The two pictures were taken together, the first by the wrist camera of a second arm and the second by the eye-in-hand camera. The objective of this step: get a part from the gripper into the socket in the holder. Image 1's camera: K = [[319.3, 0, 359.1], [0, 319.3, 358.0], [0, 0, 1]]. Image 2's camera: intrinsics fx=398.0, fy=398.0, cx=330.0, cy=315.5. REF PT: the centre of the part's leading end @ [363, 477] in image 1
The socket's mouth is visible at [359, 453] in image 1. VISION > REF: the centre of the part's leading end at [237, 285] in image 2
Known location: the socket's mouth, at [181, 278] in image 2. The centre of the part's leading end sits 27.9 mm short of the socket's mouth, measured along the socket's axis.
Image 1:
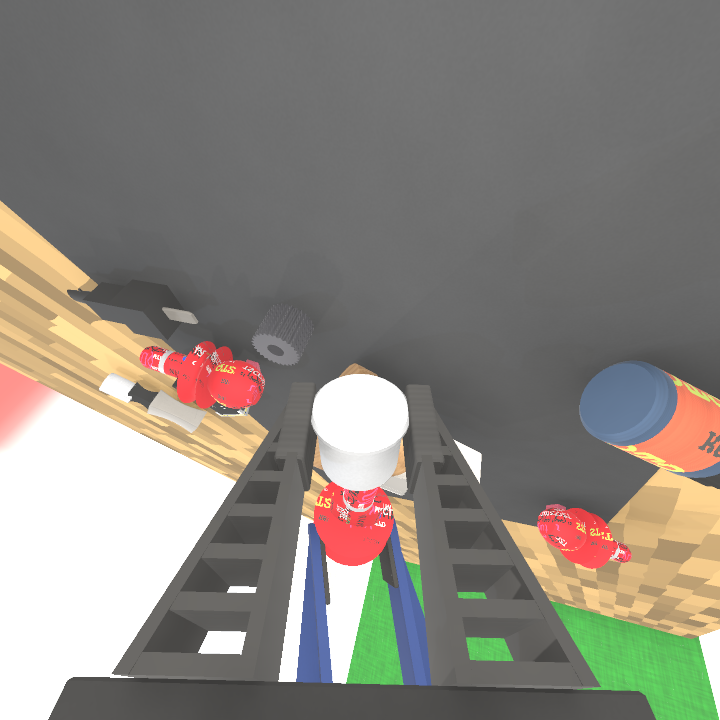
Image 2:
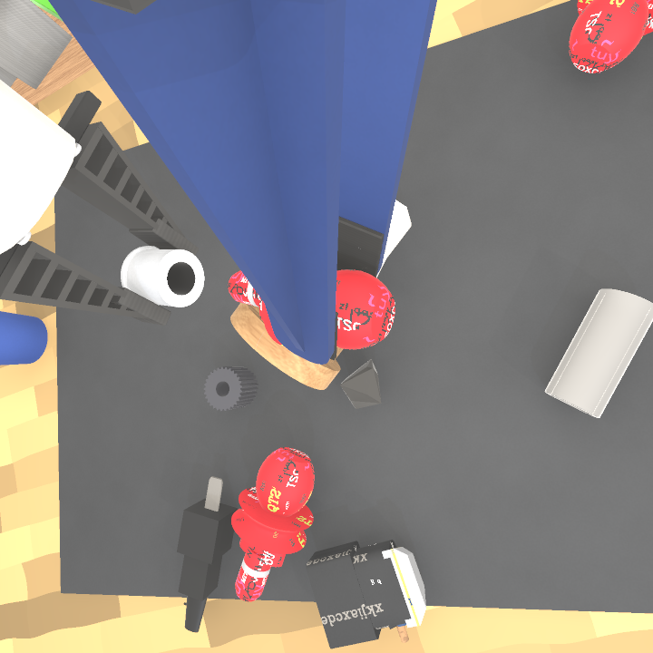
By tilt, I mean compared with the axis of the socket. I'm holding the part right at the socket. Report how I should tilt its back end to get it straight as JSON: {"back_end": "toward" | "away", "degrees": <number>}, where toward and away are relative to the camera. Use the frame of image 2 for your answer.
{"back_end": "away", "degrees": 3}
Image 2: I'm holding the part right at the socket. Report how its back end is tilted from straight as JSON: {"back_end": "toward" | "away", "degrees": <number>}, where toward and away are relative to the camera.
{"back_end": "toward", "degrees": 3}
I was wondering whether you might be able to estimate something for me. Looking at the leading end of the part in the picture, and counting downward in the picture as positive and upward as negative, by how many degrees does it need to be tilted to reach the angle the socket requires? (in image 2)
+5°
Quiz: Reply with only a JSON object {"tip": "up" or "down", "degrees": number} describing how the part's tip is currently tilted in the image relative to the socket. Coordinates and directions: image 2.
{"tip": "up", "degrees": 5}
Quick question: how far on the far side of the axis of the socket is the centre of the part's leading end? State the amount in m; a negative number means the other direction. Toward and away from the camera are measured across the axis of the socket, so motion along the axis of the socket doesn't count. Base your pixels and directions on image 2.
0.0069
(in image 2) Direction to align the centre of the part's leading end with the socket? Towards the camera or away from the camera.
towards
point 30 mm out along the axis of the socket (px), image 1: [358, 496]
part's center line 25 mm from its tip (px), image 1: [356, 505]
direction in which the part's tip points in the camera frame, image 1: [0.12, -0.75, -0.65]
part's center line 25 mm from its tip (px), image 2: [281, 294]
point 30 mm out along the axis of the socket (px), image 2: [229, 282]
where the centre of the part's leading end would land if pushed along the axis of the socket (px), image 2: [194, 281]
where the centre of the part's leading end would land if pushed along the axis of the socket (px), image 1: [365, 437]
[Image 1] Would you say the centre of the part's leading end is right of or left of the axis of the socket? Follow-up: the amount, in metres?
0.0018 m right
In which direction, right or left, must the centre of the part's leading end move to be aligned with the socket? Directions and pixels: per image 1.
left
